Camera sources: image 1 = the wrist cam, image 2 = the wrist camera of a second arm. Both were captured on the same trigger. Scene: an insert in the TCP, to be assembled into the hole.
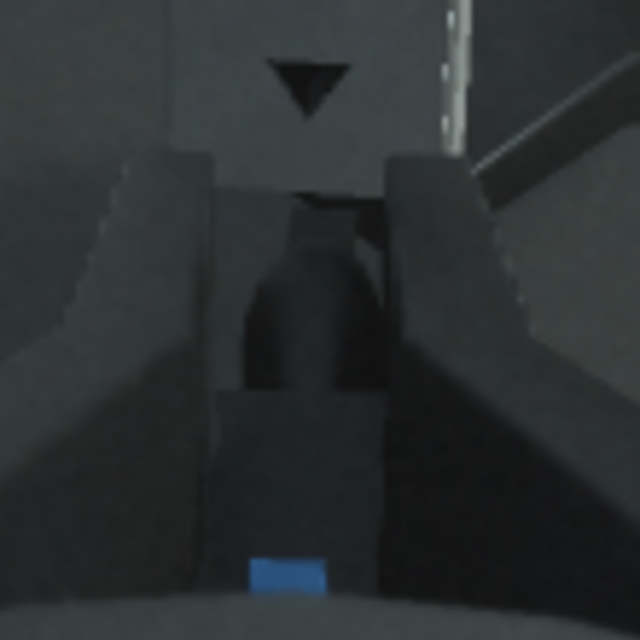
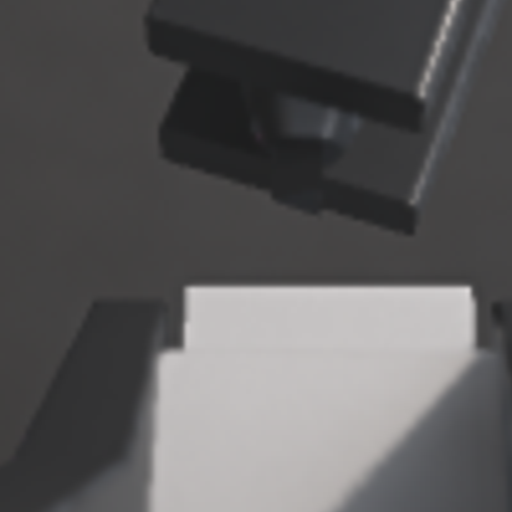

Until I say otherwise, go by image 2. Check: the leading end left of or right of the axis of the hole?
Left
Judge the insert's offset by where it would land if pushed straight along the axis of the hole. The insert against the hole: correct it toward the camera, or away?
away
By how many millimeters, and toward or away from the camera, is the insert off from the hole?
2.2 mm toward the camera.
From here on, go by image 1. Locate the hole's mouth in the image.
(308,82)
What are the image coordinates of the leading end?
(324,222)
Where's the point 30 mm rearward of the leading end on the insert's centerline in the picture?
(295,579)
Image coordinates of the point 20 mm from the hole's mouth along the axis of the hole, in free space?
(278,275)
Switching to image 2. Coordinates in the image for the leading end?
(304,202)
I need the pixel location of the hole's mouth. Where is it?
(329,356)
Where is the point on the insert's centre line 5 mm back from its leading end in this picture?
(305,148)
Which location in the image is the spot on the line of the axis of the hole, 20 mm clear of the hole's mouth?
(329,141)
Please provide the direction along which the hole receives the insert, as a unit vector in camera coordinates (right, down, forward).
[-0.01, 0.76, -0.65]
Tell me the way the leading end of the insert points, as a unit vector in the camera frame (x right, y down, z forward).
[-0.01, 0.78, -0.62]
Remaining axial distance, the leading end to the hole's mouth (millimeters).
12.4 mm
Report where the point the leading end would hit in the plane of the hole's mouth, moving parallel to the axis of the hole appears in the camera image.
(303,340)
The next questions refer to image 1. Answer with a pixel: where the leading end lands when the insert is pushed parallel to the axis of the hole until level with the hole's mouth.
(339,106)
